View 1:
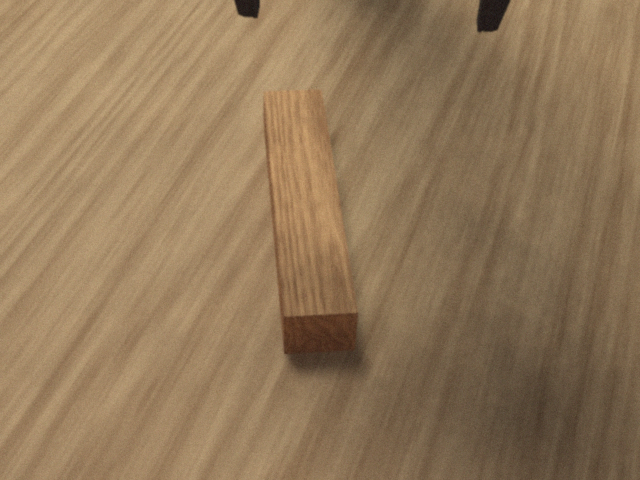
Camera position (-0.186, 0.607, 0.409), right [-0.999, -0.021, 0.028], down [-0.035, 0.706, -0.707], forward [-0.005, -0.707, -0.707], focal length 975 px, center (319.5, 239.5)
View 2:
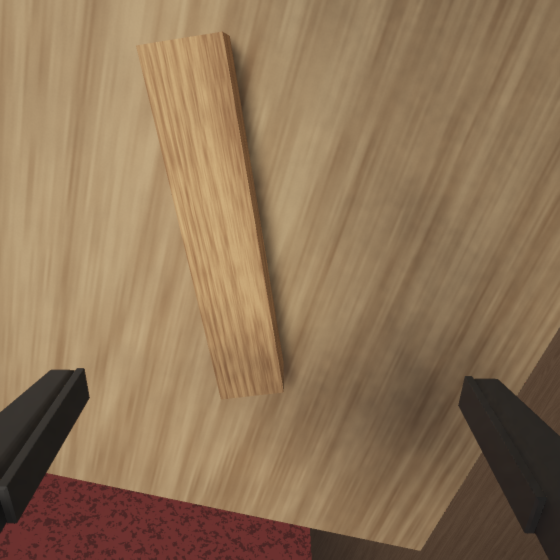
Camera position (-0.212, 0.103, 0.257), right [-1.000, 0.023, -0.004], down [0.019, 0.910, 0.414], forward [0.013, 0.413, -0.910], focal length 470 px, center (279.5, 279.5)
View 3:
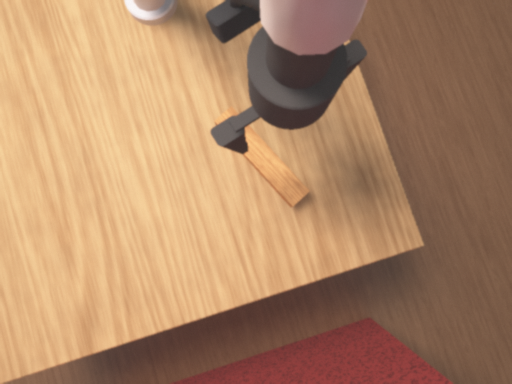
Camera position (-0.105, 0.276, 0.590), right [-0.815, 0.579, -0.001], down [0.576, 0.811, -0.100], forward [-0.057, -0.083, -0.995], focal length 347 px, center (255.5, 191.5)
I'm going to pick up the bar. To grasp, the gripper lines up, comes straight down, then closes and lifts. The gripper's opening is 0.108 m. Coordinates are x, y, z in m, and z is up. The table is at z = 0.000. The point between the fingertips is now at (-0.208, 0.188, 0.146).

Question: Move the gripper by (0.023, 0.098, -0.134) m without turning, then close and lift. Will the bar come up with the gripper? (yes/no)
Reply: no

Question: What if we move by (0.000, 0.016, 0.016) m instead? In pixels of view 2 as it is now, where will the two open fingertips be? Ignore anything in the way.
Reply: (76, 466) and (473, 474)
